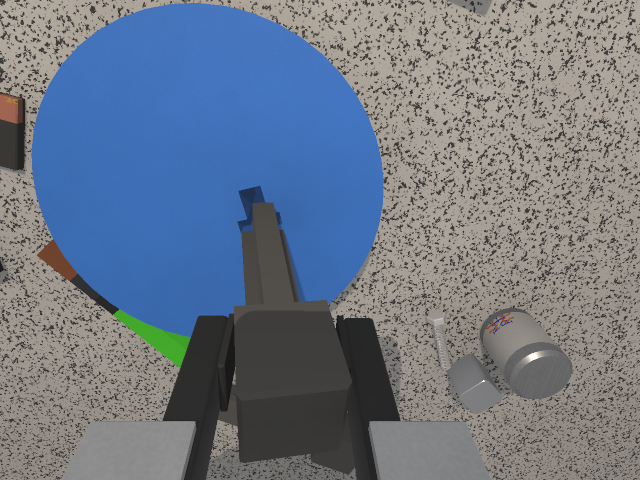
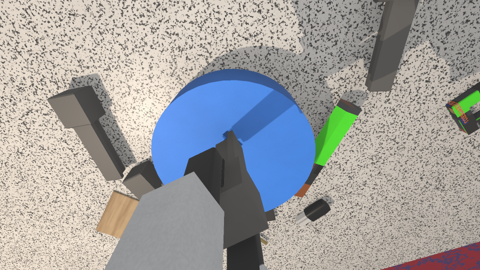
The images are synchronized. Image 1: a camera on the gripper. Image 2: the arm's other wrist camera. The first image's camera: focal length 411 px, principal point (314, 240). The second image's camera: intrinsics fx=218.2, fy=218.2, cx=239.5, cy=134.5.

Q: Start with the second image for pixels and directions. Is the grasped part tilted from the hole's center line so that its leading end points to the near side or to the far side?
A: far side
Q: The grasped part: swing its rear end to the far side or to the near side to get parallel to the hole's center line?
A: far side
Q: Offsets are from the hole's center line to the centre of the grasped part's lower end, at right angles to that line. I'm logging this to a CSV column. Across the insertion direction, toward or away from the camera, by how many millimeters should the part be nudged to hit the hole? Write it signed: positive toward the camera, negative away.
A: -4.2
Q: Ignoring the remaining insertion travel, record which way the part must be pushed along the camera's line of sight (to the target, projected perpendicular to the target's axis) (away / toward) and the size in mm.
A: Away, 4.2 mm
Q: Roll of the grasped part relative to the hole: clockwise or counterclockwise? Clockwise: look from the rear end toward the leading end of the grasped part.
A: clockwise
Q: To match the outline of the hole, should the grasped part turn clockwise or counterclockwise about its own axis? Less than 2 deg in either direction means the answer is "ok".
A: counterclockwise
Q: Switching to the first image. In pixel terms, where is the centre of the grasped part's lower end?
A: (262, 220)
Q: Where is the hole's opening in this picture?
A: (255, 208)
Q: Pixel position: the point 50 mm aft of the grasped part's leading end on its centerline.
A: (275, 303)
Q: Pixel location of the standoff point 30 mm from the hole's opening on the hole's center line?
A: (246, 238)
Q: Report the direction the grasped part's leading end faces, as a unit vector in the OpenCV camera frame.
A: [-0.18, -0.53, 0.83]
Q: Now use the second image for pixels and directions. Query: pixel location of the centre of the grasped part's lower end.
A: (227, 143)
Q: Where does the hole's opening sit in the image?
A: (227, 144)
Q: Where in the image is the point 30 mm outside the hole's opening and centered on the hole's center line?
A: (225, 166)
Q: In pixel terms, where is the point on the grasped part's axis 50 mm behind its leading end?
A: (228, 173)
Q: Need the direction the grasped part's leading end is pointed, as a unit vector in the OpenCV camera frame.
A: [-0.06, -0.29, 0.95]
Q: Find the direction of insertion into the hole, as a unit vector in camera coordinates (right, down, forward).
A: [0.00, -0.48, 0.88]
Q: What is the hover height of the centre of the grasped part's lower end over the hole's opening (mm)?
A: 6.0 mm
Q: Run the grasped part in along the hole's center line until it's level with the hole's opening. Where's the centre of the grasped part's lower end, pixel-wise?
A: (228, 139)
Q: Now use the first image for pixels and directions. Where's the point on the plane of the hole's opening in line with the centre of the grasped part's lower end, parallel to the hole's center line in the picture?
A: (263, 215)
